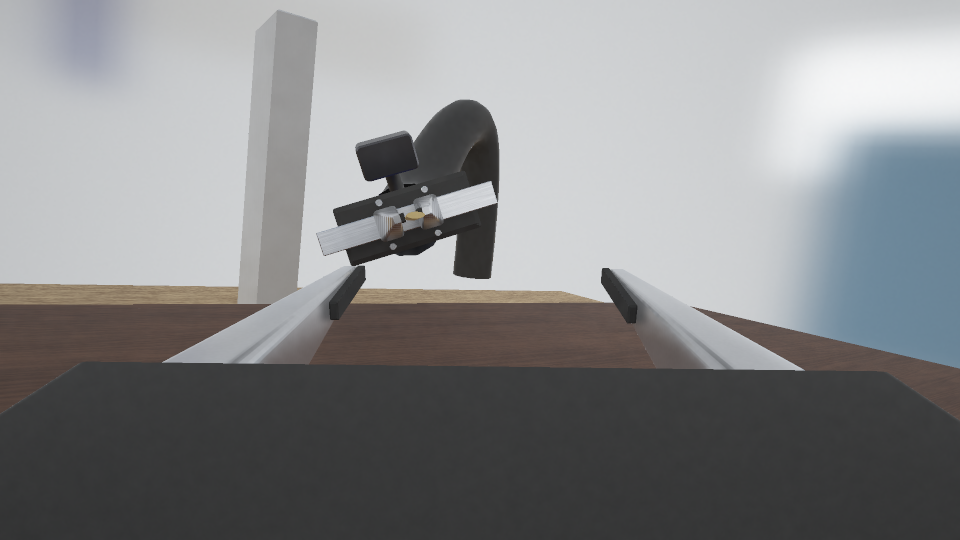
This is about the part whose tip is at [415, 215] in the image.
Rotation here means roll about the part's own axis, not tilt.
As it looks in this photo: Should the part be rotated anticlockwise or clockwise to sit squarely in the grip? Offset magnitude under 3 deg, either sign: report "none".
anticlockwise
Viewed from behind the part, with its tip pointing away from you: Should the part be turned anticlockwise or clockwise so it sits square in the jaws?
clockwise
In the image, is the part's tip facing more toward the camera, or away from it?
toward
